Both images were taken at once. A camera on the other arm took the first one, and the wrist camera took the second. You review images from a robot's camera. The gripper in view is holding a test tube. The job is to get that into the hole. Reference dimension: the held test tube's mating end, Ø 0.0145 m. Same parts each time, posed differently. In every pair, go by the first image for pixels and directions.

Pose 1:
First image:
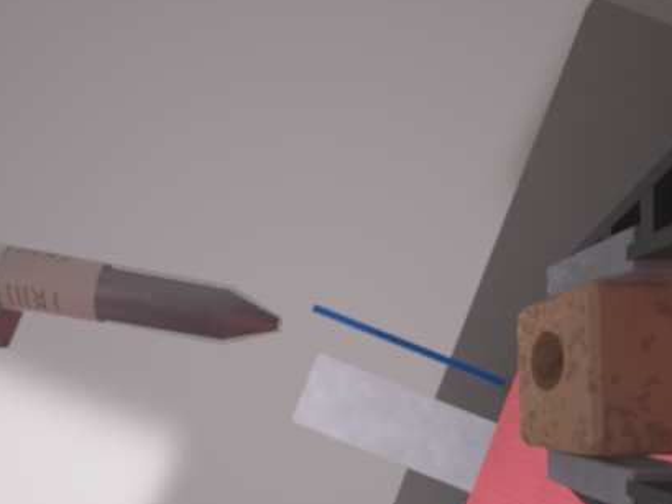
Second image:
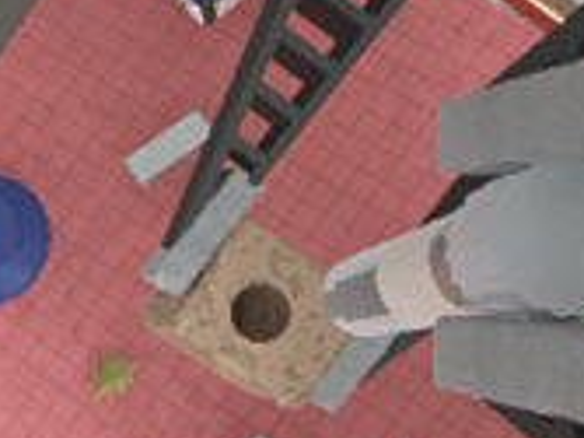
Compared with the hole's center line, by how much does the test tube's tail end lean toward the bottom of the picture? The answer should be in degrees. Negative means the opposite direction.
-9
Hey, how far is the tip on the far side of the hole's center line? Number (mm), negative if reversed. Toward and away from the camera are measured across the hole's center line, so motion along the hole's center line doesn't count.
-0.1
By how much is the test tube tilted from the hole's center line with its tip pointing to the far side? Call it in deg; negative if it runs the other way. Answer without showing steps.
2
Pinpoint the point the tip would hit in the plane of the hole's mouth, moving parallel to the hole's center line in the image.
(548, 327)
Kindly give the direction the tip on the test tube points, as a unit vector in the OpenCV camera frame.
[0.98, 0.16, 0.11]

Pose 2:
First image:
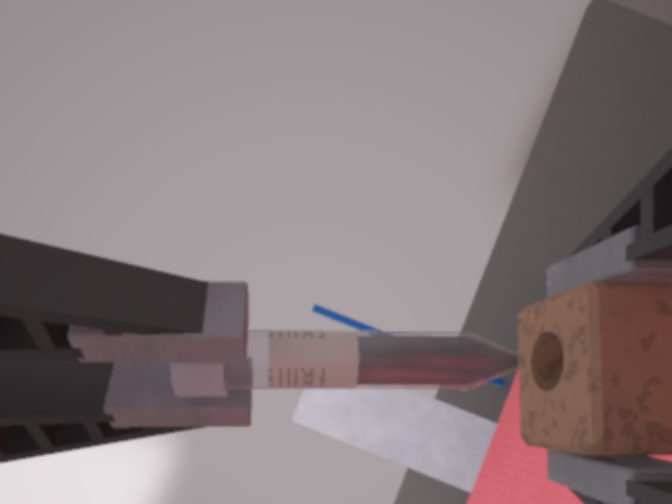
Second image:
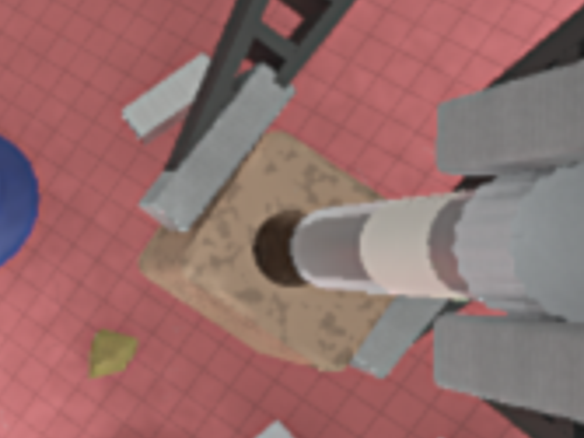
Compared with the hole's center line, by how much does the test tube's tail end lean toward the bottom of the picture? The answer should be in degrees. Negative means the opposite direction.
0
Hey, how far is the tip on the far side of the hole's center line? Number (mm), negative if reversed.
0.0
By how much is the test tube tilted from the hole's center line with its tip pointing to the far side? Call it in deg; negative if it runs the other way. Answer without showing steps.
0
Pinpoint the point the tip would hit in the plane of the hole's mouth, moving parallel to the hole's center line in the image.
(546, 361)
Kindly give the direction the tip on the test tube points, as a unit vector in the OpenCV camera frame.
[1.00, 0.00, 0.07]
